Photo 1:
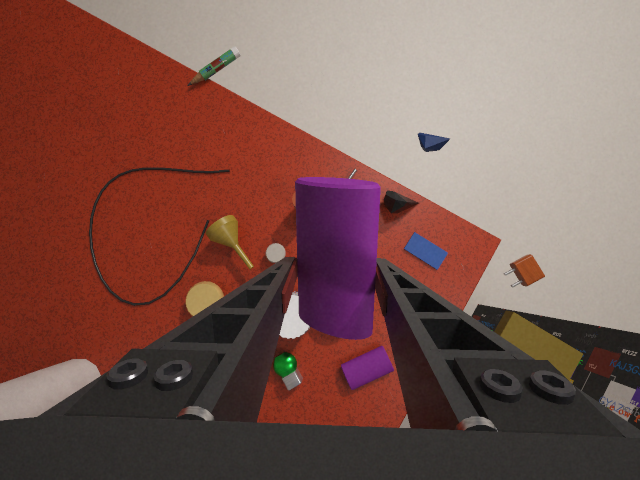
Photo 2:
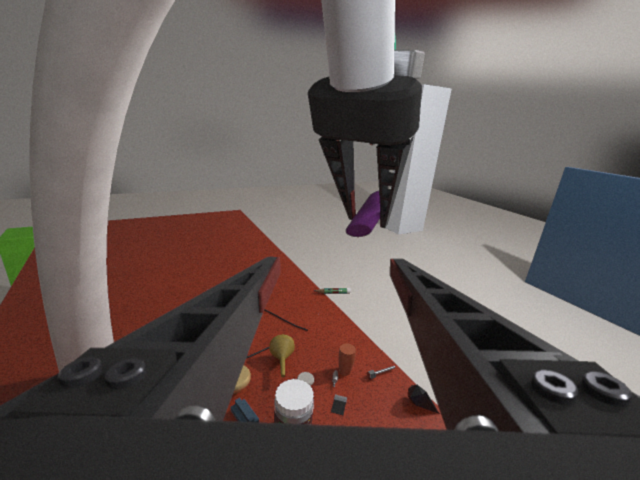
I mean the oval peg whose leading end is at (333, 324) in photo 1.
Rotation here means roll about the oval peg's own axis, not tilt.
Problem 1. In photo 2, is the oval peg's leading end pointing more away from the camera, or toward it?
toward
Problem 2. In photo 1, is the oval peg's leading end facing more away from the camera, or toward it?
away
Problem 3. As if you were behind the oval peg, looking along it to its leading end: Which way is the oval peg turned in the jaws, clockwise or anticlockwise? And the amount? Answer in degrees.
30° clockwise
